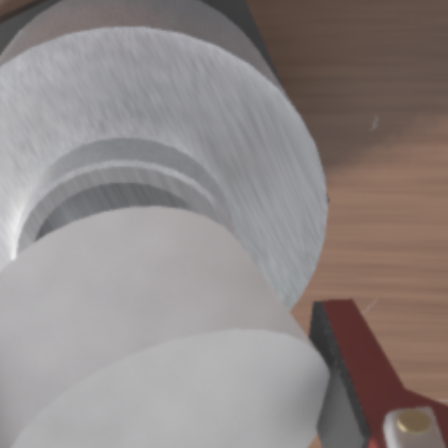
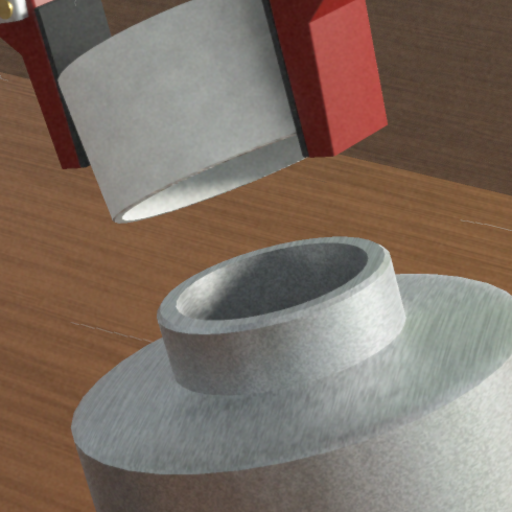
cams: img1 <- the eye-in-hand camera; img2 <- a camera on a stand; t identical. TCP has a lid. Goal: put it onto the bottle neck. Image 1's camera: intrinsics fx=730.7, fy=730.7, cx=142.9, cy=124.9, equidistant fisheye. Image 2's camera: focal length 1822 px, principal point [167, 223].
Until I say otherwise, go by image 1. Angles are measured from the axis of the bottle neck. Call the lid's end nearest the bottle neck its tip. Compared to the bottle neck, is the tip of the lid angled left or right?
Left.
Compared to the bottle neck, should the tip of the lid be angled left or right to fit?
Right.
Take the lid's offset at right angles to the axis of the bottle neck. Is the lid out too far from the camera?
No
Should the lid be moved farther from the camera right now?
Yes
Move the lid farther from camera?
Yes
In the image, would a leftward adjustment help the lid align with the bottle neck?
No
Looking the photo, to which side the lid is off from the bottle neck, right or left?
Left
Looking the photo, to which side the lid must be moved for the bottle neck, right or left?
Right
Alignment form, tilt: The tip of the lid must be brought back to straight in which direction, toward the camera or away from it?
The tip must be brought back 9.2° away from the camera.
